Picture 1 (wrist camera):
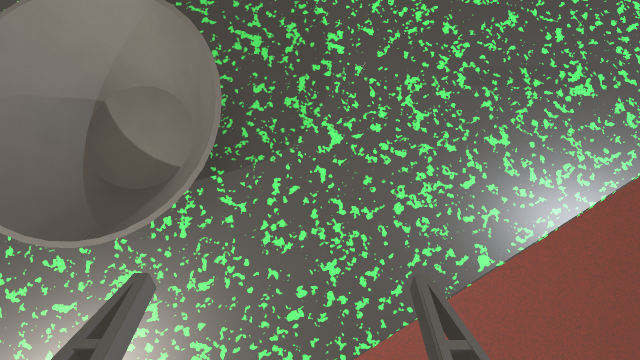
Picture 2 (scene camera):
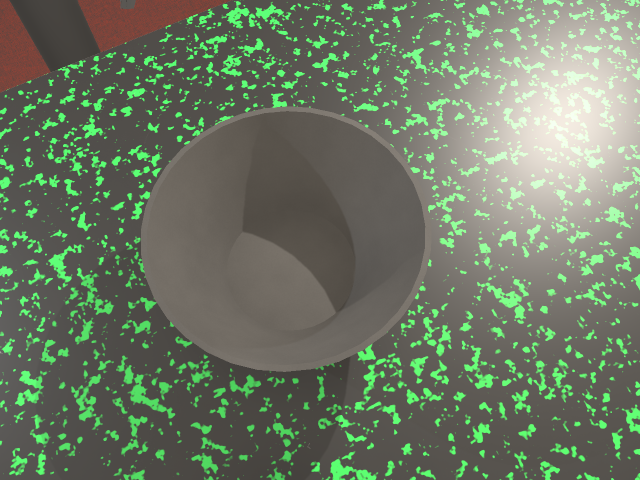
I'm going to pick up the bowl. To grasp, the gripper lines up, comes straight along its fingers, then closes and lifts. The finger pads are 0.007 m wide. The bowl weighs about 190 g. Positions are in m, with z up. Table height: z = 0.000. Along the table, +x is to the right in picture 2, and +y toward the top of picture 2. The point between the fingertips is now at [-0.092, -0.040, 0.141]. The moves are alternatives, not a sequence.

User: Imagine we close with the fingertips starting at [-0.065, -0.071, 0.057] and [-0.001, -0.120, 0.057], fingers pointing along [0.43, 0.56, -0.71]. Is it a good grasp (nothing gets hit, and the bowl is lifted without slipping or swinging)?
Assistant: No.

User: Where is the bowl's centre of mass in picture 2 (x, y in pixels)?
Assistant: [289, 253]

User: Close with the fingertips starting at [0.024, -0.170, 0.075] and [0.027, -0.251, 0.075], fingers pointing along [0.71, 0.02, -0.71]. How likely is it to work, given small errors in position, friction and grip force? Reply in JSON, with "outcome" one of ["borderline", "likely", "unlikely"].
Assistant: {"outcome": "unlikely"}
